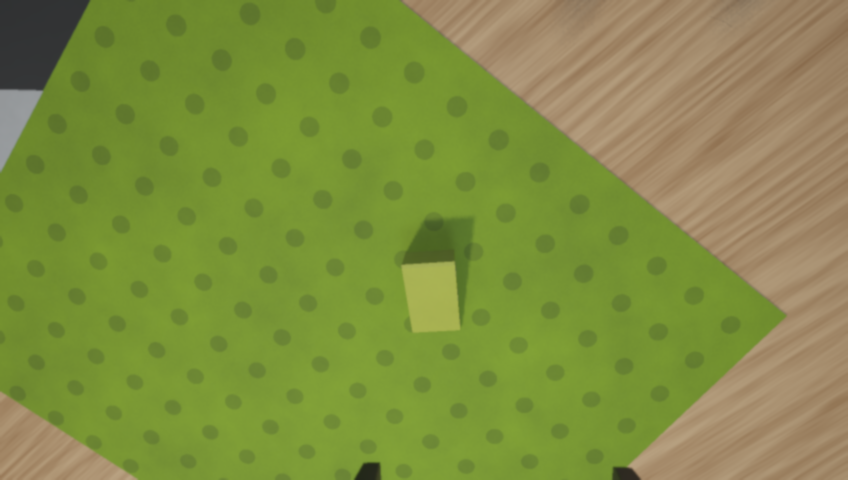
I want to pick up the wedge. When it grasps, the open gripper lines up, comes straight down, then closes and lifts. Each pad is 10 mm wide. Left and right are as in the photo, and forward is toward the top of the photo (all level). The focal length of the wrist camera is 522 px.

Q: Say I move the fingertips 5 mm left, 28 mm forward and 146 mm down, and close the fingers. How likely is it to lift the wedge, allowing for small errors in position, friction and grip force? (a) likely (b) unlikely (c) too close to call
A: b

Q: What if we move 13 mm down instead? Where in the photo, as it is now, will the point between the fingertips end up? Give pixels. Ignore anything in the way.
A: (491, 444)
